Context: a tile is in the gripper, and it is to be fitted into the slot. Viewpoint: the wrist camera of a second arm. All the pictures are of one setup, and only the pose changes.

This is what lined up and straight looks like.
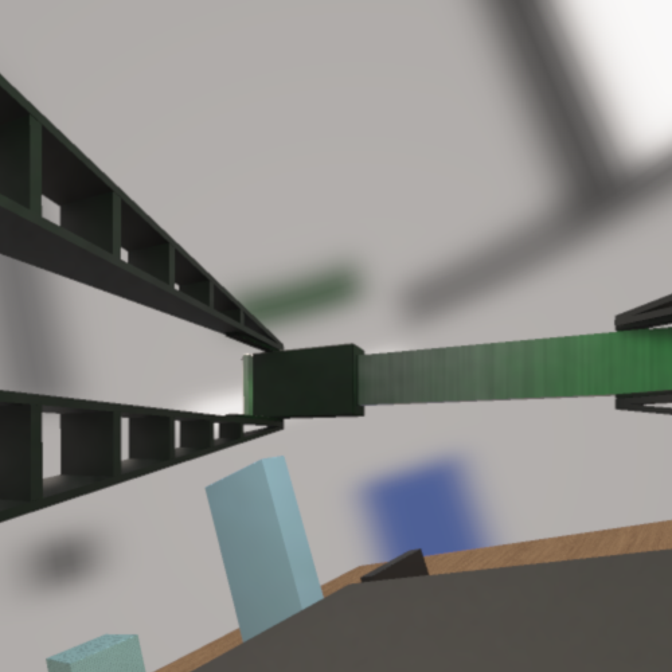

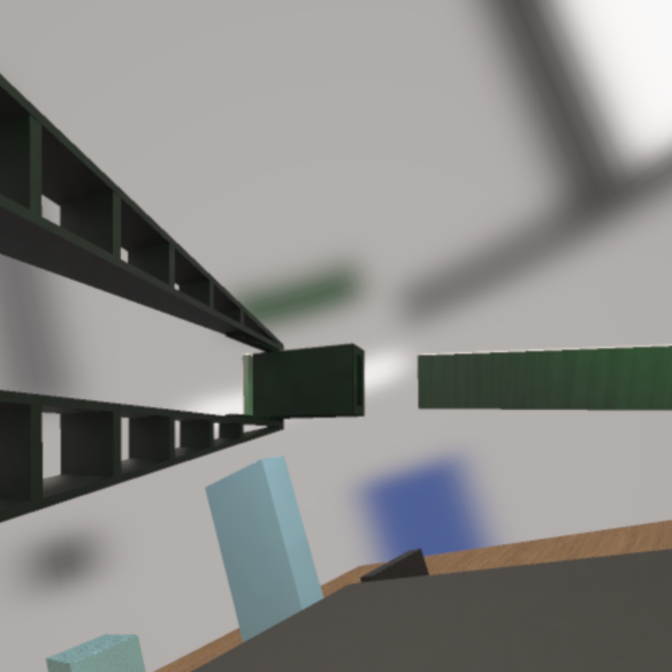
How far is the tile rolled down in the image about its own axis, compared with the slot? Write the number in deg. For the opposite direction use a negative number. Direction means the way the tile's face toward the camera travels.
17

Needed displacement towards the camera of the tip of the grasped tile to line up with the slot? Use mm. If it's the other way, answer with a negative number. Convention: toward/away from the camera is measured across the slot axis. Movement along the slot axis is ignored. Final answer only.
-2.2

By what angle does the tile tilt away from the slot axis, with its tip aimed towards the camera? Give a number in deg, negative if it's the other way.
2

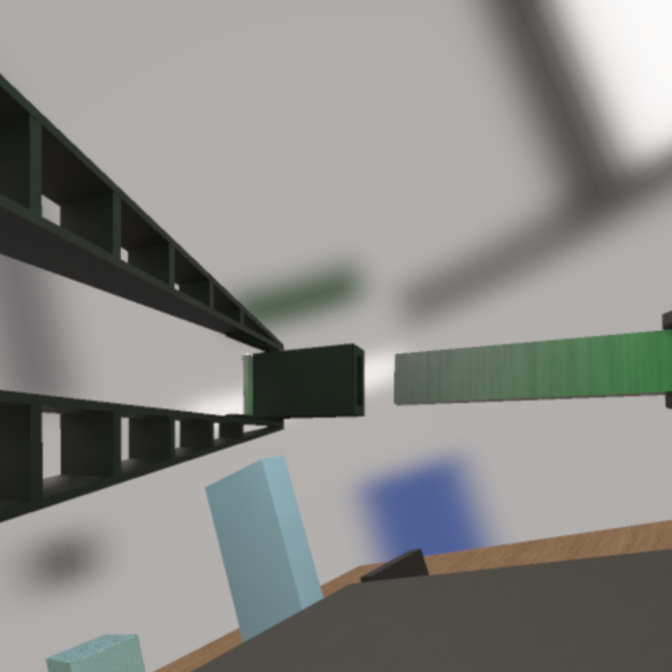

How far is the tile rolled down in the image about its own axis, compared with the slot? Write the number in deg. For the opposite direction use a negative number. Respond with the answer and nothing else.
-5

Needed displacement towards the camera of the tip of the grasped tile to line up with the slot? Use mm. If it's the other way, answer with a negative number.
3.1

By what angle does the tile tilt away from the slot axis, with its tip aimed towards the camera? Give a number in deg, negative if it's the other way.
0

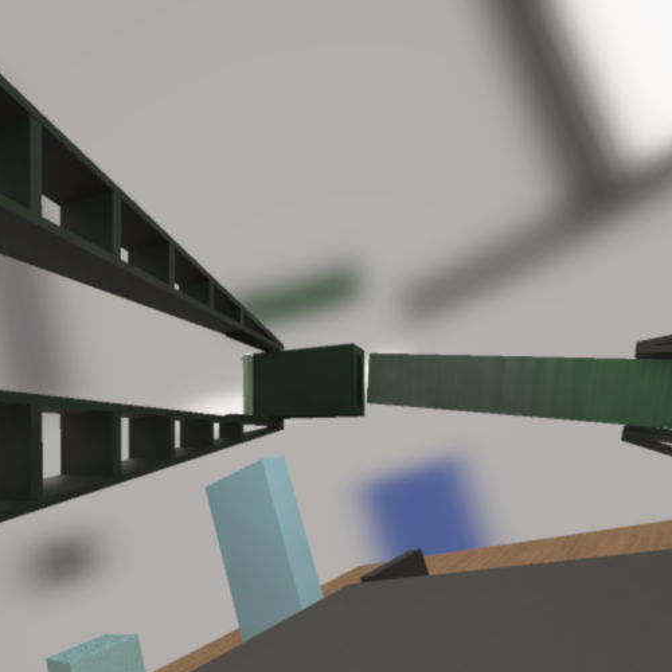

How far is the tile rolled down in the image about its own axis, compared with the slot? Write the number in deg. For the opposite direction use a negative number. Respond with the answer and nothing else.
8

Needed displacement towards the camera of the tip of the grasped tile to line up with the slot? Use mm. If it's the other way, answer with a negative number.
1.7

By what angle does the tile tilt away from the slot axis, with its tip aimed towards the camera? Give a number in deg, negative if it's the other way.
-6

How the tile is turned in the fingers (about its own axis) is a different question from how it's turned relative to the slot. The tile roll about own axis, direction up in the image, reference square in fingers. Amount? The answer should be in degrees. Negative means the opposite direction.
-1

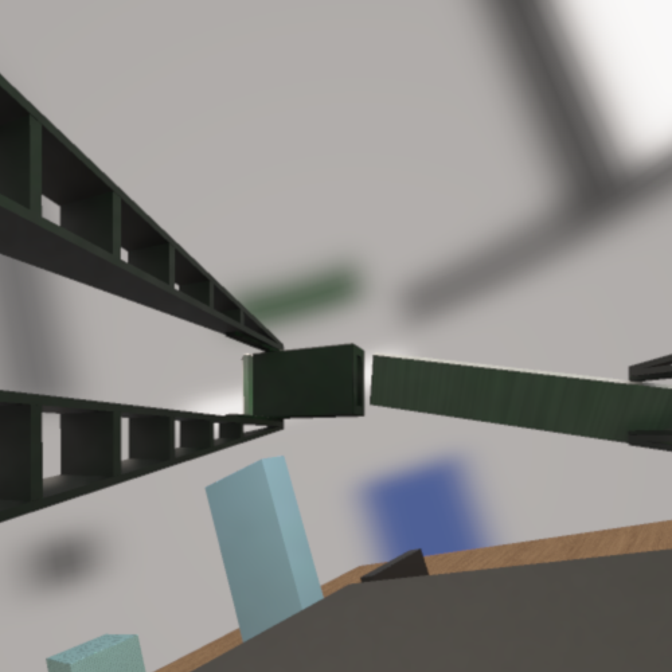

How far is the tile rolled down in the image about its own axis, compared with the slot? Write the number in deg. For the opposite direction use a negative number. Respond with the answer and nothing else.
21

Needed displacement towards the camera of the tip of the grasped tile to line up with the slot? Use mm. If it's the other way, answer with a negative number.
-2.4

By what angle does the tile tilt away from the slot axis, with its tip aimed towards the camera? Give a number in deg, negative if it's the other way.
4

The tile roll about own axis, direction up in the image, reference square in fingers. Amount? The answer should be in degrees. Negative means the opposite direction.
-22

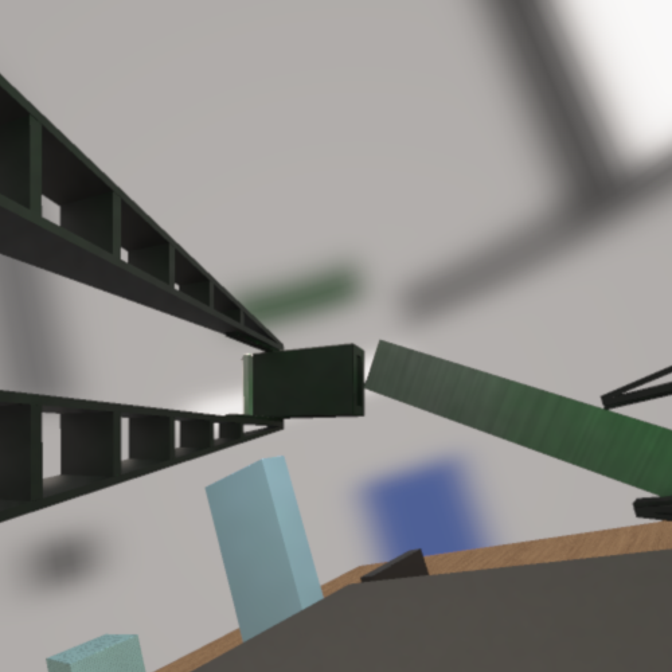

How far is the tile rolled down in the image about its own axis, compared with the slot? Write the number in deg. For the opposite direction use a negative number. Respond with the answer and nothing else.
5

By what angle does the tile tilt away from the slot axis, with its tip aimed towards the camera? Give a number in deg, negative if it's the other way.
-5

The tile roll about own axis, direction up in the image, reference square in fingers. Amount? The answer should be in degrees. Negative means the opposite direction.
2

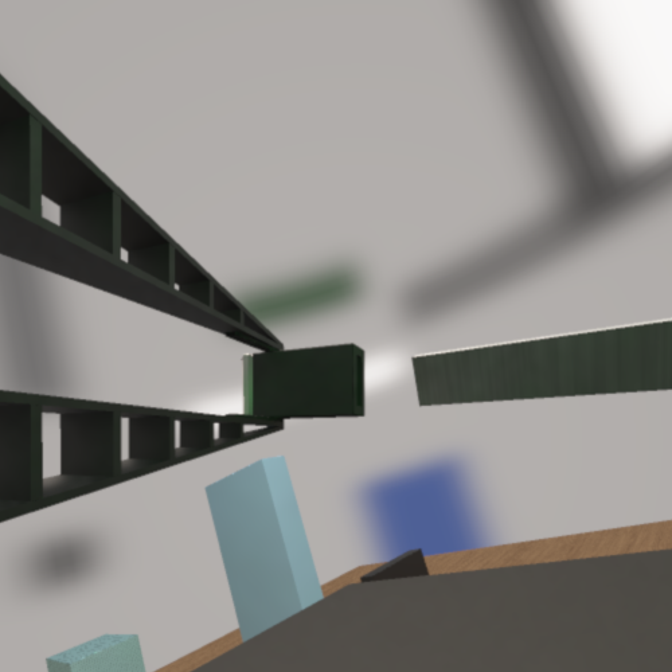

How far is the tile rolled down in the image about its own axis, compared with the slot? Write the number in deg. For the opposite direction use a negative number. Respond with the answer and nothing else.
20

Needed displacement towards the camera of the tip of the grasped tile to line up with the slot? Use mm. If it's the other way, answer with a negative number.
6.2

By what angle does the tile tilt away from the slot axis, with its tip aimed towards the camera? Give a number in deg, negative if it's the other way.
-12
